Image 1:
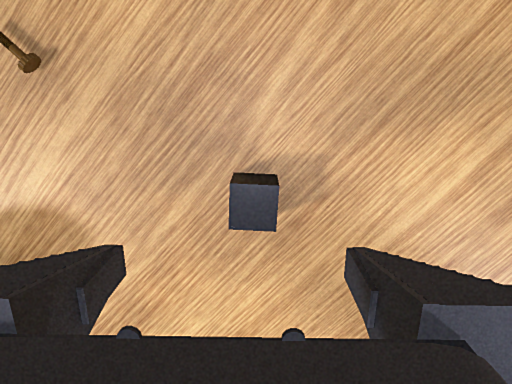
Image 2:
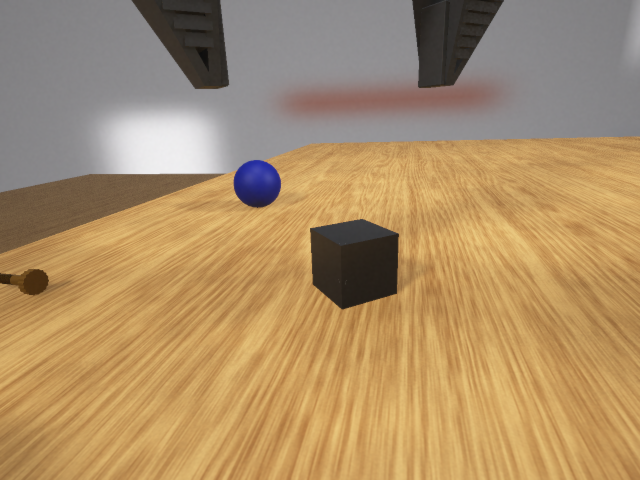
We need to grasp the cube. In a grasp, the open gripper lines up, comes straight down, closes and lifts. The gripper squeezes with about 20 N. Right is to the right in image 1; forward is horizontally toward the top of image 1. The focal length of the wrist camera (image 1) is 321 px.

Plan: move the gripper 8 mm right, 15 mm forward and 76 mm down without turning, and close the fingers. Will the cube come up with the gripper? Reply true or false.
true

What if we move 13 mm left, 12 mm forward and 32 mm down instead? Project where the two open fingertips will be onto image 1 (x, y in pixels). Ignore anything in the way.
(122, 204) and (302, 206)

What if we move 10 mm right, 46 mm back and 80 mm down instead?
(196, 264) and (324, 265)

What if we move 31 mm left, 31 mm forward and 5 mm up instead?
(21, 187) and (264, 189)

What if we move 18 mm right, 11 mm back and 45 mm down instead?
(195, 236) and (356, 238)

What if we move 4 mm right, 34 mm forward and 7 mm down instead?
(131, 171) and (357, 173)

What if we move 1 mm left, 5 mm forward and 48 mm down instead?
(158, 206) and (320, 208)

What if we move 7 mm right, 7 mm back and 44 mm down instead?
(172, 230) and (335, 232)

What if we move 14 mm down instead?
(138, 243) and (336, 245)
